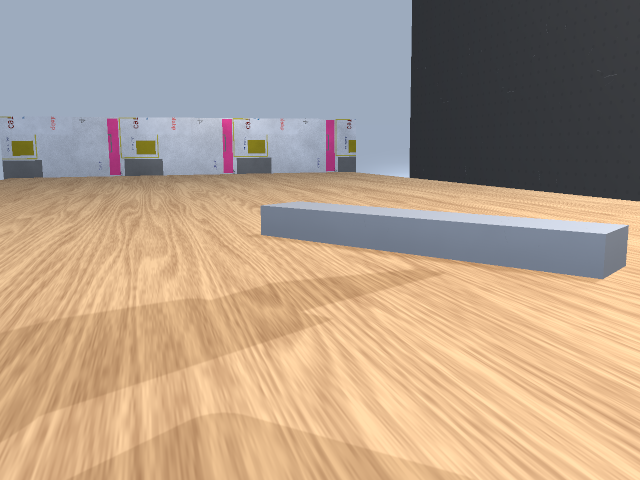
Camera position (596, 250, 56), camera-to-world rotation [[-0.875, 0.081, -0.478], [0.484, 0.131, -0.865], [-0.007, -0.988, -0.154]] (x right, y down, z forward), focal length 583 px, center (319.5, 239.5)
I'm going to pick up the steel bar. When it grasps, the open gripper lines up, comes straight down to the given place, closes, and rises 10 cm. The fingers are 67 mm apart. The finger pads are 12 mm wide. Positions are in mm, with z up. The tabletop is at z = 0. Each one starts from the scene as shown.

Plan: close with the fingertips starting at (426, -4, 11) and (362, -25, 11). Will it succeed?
Yes.

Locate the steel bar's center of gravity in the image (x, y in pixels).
(413, 230)

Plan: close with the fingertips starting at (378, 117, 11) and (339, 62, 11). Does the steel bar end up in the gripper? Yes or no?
No

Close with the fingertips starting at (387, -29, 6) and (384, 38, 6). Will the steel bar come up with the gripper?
No.

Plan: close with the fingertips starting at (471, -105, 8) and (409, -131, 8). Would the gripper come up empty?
Yes

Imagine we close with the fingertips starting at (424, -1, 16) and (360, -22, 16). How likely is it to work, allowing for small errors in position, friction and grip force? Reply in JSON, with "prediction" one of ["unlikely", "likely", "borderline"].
{"prediction": "borderline"}
